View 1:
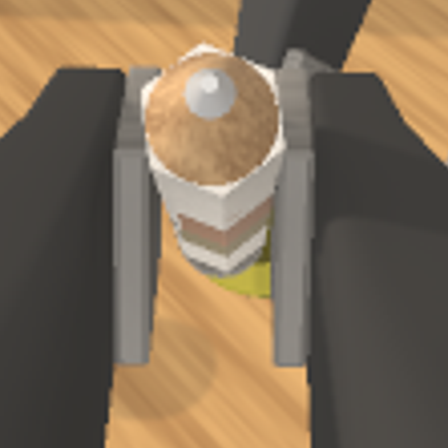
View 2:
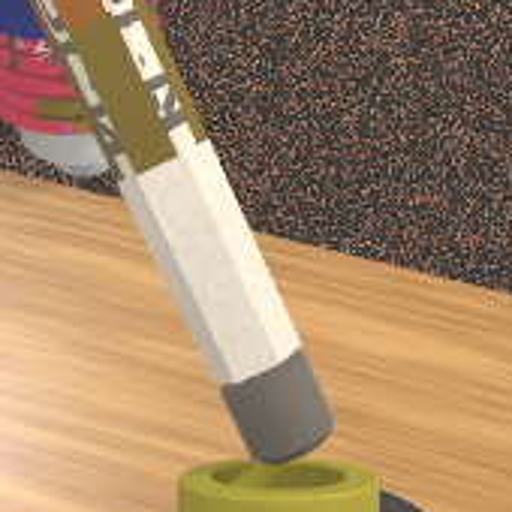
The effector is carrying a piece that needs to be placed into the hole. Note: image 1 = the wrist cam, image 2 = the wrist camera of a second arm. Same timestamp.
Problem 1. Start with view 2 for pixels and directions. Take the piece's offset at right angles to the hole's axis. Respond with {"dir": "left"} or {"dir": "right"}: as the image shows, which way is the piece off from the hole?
{"dir": "right"}

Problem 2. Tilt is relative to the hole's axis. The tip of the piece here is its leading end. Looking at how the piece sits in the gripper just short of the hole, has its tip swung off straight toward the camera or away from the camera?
Its tip has swung 8.4° away from the camera.

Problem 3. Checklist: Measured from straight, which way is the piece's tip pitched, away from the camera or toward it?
The tip is pitched 8.4° away from the camera.

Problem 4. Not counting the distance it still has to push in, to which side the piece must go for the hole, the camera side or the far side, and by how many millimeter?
To the camera side, 4.4 mm.
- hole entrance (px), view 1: x=258, y=201
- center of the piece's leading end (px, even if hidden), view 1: x=221, y=233
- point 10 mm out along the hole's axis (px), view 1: x=216, y=189
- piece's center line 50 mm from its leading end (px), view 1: x=217, y=178
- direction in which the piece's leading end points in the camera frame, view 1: [-0.03, 0.25, 0.97]
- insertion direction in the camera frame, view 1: [0.41, 0.25, 0.88]
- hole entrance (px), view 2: x=278, y=475
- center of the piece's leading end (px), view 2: x=296, y=446
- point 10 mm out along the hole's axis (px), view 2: x=278, y=370
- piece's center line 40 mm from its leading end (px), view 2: x=108, y=45
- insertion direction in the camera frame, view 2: [-0.01, 0.96, 0.27]
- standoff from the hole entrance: 2.0 mm
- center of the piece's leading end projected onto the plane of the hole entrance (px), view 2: x=296, y=467
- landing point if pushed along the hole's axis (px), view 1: x=230, y=235

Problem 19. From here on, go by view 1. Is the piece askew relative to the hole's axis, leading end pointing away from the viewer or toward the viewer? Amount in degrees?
away, 25.3 degrees

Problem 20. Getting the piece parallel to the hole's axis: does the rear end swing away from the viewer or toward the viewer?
away
